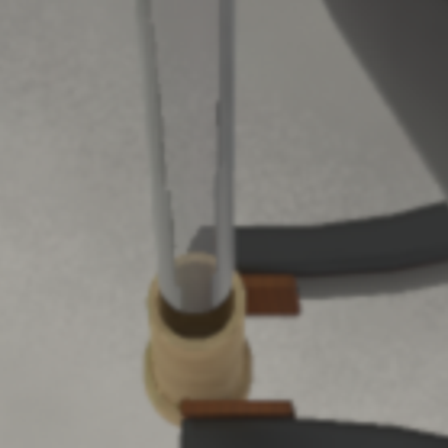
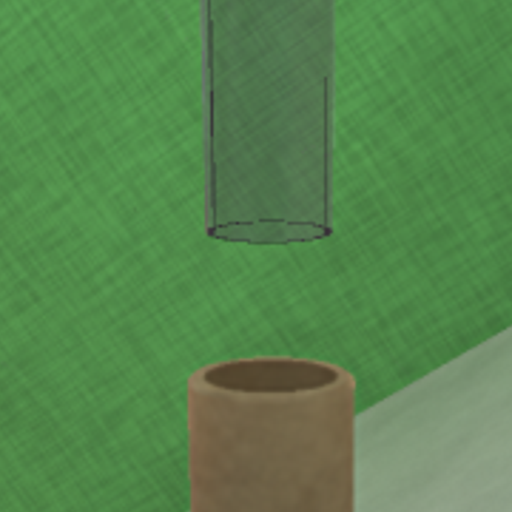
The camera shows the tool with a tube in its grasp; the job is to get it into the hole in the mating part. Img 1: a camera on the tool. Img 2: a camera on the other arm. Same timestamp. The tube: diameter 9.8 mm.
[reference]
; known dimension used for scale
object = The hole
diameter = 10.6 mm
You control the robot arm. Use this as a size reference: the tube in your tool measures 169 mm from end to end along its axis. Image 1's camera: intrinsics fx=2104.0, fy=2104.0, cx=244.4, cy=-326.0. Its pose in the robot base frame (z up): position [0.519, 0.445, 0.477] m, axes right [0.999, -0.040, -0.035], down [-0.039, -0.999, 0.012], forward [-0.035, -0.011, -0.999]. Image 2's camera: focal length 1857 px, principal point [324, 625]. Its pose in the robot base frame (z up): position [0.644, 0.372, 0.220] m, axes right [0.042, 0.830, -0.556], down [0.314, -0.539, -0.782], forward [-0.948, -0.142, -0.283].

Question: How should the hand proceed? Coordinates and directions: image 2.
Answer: It's lined up and straight, so guide it straight in.
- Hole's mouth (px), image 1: [196, 300]
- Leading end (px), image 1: [195, 274]
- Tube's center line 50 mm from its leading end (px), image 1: [190, 134]
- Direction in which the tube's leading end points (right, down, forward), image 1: [-0.01, 0.55, 0.84]
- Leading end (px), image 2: [269, 231]
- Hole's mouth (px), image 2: [270, 375]
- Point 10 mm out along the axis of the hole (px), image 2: [269, 248]
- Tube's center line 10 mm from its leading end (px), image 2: [268, 96]
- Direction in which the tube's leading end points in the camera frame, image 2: [0.00, 0.93, 0.37]
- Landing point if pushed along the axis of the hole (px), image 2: [270, 375]
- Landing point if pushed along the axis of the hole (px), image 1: [196, 300]
